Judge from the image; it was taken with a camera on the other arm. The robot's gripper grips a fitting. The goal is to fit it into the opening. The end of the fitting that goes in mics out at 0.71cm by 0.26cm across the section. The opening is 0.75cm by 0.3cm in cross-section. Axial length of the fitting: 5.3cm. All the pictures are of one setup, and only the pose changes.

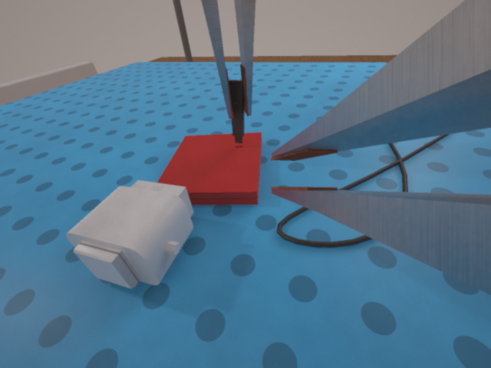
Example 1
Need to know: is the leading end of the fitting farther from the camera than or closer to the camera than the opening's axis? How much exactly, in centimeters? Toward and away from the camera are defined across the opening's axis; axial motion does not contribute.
Closer, 0.01 cm

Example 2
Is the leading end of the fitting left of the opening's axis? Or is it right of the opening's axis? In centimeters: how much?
0.00 cm
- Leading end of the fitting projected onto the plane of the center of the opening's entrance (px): (239, 146)

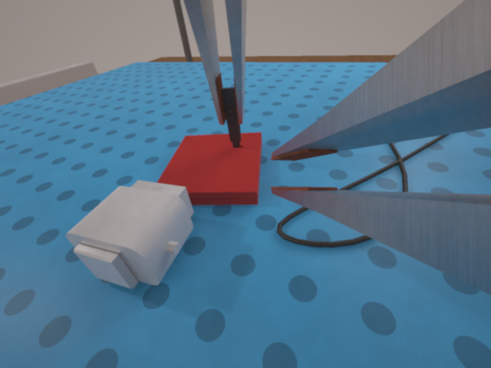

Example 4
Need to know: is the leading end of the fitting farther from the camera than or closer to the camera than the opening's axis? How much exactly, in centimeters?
Closer, 0.04 cm

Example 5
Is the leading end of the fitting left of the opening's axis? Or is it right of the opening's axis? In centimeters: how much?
Left, 0.24 cm
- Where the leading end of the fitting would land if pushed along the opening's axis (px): (236, 147)

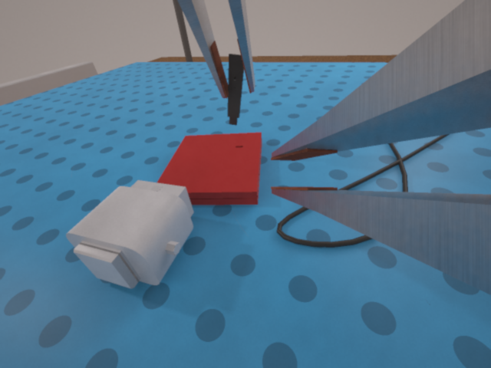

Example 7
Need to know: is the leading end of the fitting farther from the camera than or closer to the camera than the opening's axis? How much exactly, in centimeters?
Closer, 0.18 cm

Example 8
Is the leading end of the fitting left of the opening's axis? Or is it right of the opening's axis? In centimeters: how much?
Left, 0.29 cm
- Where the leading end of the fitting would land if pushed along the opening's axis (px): (236, 148)

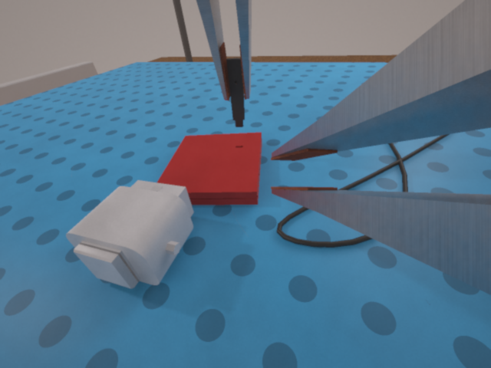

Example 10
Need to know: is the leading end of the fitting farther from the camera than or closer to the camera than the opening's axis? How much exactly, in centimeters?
Closer, 0.18 cm

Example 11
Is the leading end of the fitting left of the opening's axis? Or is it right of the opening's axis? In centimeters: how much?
Right, 0.23 cm
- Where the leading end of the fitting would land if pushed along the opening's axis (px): (241, 147)

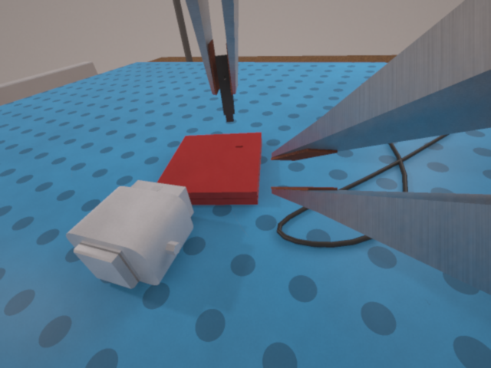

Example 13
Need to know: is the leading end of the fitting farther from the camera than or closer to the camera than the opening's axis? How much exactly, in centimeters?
Farther, 0.91 cm

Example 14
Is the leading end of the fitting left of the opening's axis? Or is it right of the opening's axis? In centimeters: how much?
Left, 0.52 cm
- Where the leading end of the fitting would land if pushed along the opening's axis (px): (233, 142)

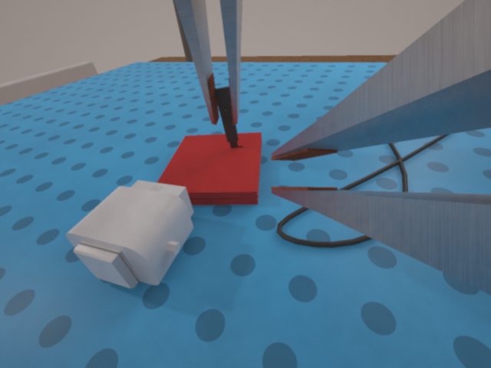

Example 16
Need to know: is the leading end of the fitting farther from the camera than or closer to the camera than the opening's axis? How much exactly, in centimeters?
Closer, 0.12 cm

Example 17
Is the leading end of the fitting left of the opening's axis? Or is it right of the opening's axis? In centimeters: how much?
Left, 0.44 cm
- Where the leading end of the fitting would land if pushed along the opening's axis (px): (234, 147)

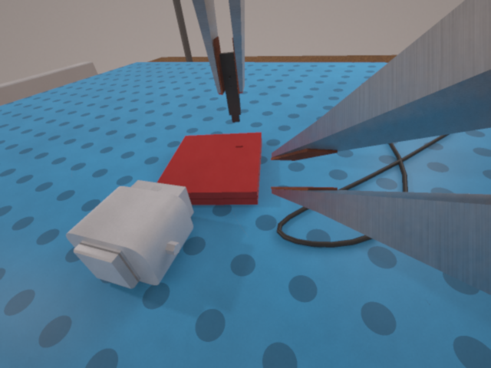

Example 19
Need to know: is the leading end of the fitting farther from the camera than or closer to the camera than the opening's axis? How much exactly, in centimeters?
0.00 cm

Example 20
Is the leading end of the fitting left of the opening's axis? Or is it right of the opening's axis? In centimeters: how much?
0.00 cm
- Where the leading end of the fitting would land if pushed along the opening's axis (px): (239, 146)

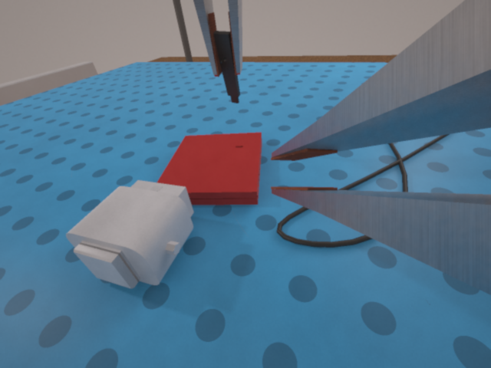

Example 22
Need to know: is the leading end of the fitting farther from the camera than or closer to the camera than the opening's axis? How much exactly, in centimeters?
Farther, 0.28 cm

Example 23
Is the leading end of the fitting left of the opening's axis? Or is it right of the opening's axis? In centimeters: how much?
Right, 0.14 cm
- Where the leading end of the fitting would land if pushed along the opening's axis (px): (240, 145)
